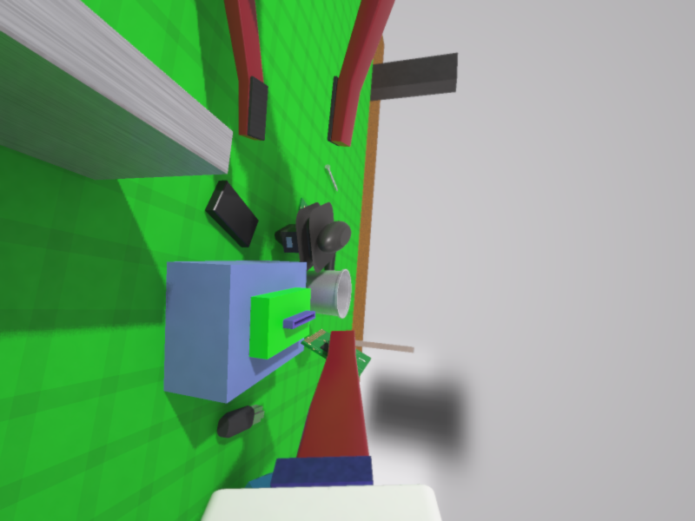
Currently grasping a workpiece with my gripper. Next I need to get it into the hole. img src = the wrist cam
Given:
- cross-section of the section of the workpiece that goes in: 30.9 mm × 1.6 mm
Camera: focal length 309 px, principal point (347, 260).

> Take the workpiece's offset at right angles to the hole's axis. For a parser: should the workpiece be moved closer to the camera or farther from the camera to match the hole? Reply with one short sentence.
It should be moved farther from the camera.

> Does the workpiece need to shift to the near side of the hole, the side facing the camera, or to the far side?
far

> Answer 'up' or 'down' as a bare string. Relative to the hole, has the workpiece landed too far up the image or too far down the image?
down

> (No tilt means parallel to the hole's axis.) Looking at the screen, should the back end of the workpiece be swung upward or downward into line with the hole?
upward

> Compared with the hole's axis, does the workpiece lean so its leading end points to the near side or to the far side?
near side

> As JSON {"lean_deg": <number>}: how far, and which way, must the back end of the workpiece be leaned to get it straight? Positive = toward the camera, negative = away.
{"lean_deg": 6.3}

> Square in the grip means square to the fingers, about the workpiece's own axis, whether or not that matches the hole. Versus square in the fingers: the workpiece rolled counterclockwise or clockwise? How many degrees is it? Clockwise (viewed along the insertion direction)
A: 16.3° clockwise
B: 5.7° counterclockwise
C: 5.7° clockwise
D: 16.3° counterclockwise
A

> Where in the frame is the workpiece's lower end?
(311, 335)

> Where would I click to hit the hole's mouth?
(305, 319)

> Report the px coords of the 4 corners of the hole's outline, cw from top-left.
(294, 322), (314, 313), (314, 316), (294, 326)

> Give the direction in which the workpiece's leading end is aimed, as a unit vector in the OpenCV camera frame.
[-0.86, -0.44, 0.25]

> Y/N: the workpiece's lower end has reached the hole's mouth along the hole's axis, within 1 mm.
no

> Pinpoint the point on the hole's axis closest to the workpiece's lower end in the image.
(320, 321)

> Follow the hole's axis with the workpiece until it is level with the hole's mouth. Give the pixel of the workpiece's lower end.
(295, 333)
